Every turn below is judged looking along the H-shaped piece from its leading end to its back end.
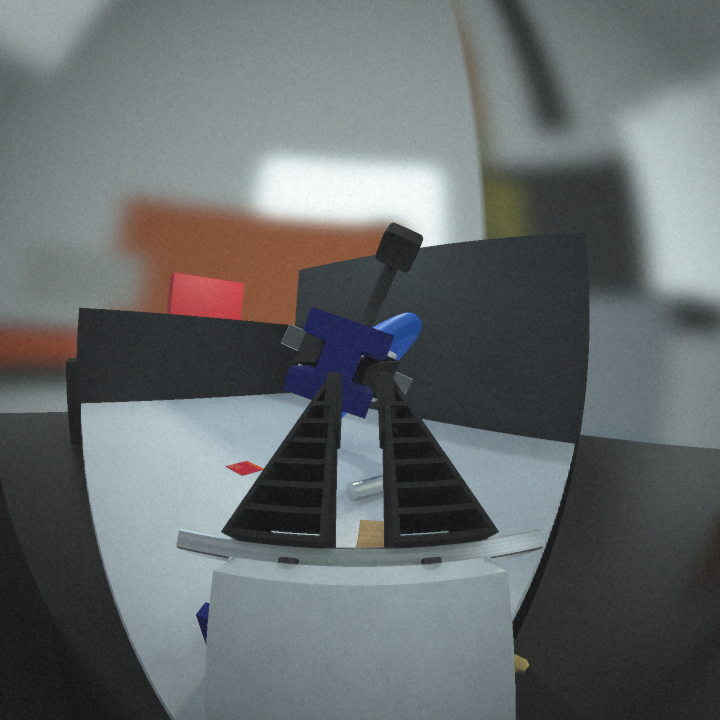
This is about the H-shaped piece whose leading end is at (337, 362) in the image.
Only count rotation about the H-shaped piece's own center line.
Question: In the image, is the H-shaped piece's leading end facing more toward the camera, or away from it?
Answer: Toward

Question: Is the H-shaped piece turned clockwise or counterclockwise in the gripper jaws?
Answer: Counterclockwise
